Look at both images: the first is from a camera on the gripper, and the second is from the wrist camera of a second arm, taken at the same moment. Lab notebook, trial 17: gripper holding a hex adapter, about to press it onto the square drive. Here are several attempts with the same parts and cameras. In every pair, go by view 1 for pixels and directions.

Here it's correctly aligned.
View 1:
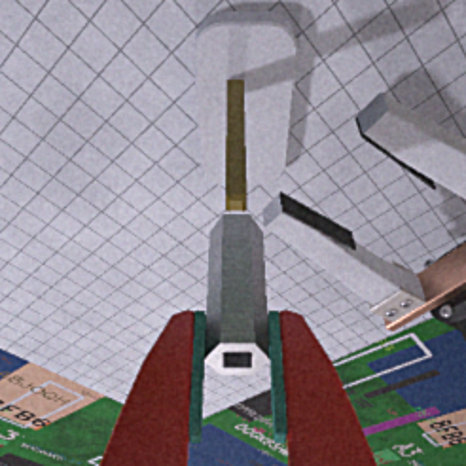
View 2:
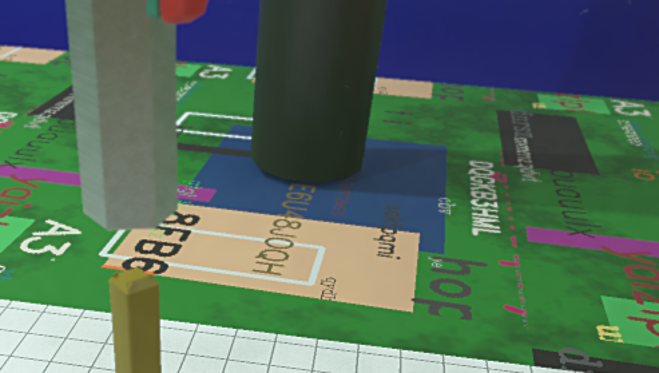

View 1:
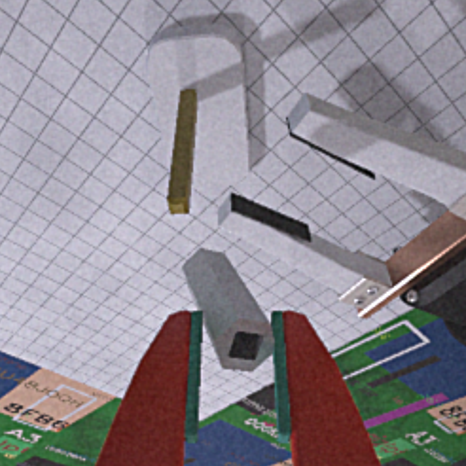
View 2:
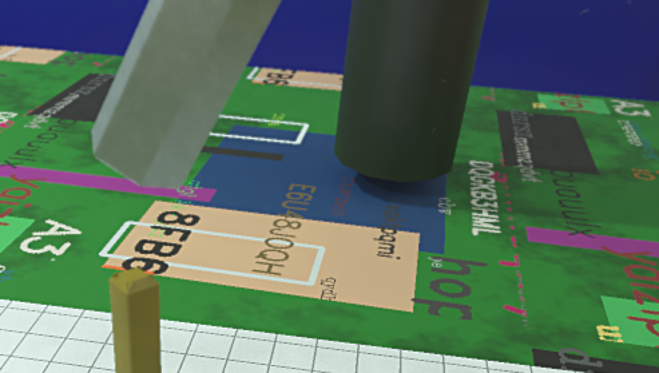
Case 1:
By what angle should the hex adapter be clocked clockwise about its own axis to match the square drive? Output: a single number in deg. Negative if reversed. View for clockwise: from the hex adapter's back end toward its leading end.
-25.4
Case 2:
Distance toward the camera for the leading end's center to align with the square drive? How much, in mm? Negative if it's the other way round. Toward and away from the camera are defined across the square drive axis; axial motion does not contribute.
2
